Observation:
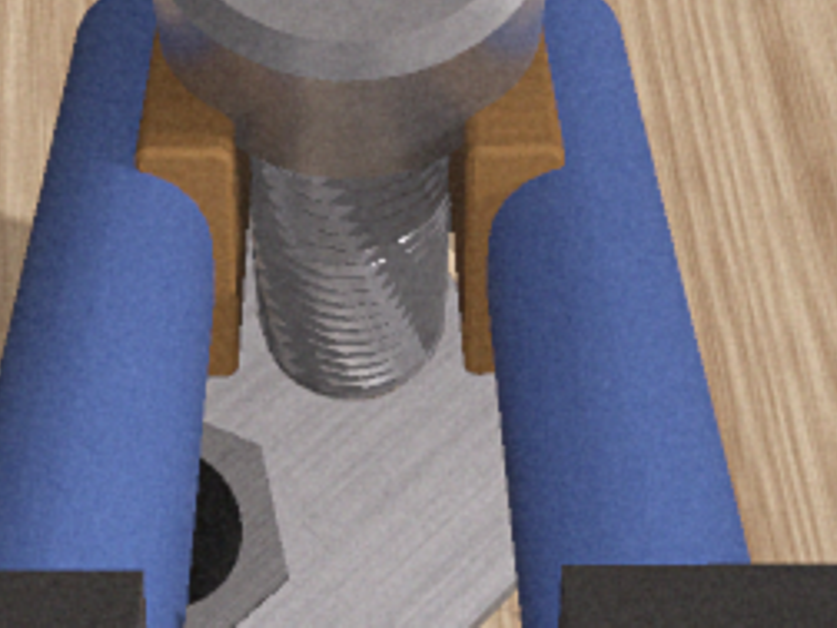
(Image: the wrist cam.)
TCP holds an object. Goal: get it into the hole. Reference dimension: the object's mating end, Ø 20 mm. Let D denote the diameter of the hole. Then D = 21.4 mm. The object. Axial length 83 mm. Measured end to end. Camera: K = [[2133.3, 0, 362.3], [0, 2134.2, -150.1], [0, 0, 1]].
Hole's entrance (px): [163, 525]
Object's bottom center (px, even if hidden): [351, 314]
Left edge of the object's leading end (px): [265, 313]
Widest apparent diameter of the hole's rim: 166 px
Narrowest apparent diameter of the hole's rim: 156 px
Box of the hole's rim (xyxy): [82, 445, 242, 608]
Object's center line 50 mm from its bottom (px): [349, 92]
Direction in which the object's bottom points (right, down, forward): [0.00, 0.56, 0.83]
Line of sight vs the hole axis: 23°
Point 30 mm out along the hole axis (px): [224, 441]
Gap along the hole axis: 68.6 mm
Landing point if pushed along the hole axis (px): [187, 529]
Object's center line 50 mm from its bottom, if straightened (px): [527, 82]
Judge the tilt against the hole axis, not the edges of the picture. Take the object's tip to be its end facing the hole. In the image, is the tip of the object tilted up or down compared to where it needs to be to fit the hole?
up
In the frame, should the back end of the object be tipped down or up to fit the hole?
up
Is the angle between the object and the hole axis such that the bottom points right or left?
Right
